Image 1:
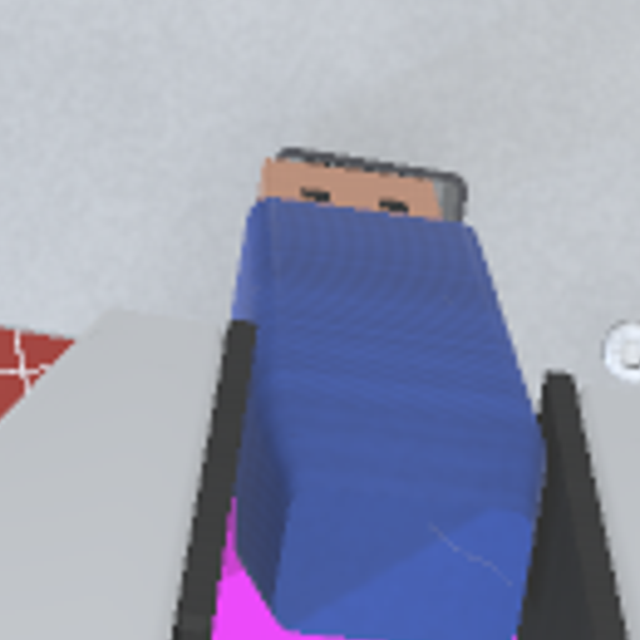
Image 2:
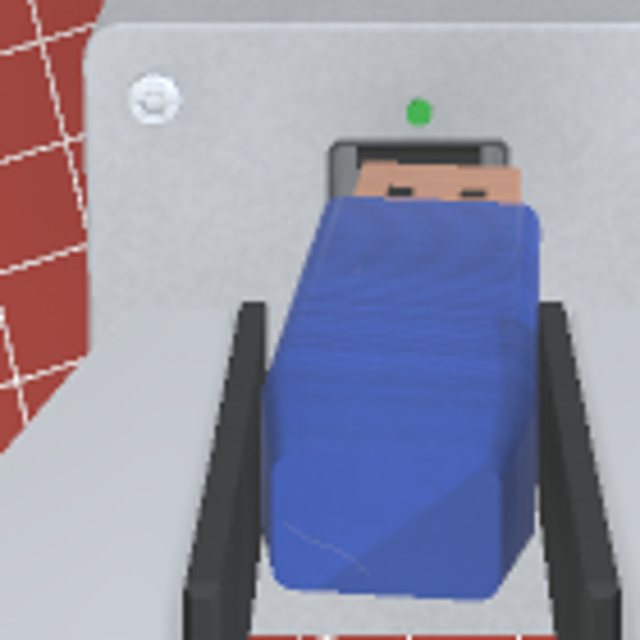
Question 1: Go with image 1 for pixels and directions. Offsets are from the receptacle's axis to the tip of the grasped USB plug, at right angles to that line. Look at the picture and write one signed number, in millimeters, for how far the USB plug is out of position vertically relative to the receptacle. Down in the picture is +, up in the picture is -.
-0.8 mm
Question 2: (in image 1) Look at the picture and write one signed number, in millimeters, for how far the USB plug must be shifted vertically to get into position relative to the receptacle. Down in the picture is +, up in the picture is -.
+0.8 mm
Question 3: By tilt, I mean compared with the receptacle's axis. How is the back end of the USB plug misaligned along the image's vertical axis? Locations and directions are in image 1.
Tilted down
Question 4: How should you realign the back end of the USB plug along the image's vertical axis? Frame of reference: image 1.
Tilt it up
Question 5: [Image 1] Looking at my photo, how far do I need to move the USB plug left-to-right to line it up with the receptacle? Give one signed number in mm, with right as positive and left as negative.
+1.6 mm
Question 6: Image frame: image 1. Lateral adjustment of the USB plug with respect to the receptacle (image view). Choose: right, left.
Right
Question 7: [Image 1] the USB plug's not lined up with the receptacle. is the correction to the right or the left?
to the right
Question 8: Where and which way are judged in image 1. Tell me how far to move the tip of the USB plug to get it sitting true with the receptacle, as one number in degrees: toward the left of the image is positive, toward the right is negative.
-4°
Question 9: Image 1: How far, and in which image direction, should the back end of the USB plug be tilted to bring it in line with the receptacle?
4° to the left
